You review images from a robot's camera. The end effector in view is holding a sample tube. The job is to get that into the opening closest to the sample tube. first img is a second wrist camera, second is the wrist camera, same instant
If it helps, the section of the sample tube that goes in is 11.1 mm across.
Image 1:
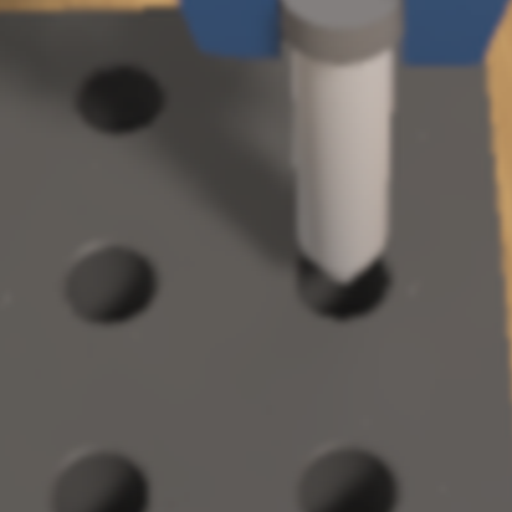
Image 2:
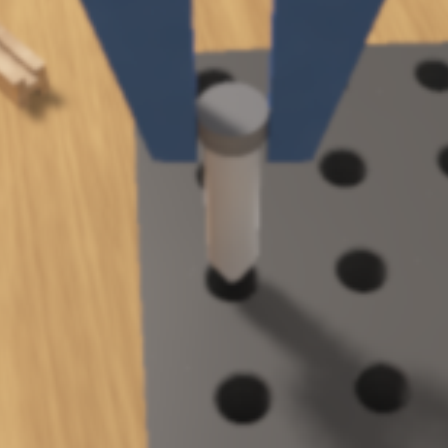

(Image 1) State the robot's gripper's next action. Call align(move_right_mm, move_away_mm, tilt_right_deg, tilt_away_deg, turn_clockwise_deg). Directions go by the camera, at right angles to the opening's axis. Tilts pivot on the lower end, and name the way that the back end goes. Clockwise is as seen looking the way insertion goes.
align(0.1, 0.0, 0, 0, 0)
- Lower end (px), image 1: [342, 272]
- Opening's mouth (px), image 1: [342, 277]
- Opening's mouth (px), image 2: [232, 278]
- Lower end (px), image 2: [232, 276]
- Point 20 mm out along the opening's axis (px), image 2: [232, 229]
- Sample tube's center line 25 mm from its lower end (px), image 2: [232, 213]
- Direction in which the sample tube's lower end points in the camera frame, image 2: [0.00, 0.50, 0.86]
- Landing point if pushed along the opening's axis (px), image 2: [232, 278]
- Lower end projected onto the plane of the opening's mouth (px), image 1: [342, 277]
